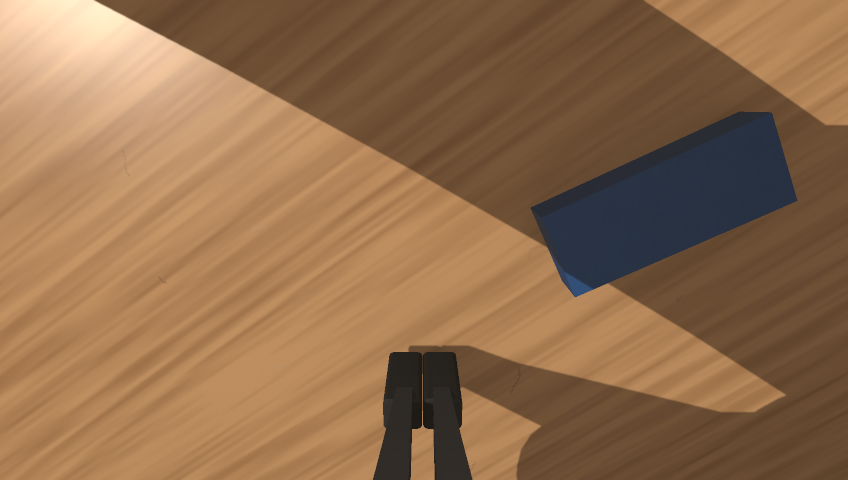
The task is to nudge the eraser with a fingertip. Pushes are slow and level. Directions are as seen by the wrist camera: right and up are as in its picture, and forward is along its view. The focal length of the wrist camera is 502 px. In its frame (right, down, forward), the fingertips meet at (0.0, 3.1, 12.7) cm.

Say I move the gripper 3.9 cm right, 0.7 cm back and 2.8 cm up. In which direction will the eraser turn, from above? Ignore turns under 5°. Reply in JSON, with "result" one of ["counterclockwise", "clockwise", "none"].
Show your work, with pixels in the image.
The push goes from (422, 364) to (588, 255).
In the image, it goes mostly right.
The center of mass is at (657, 204).
The push's line passes through the center of mass.
Pushing right, through the center of mass, slides it with almost no turn.
Answer: {"result": "none"}

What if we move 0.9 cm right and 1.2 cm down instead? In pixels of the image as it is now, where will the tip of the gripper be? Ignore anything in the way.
(459, 410)
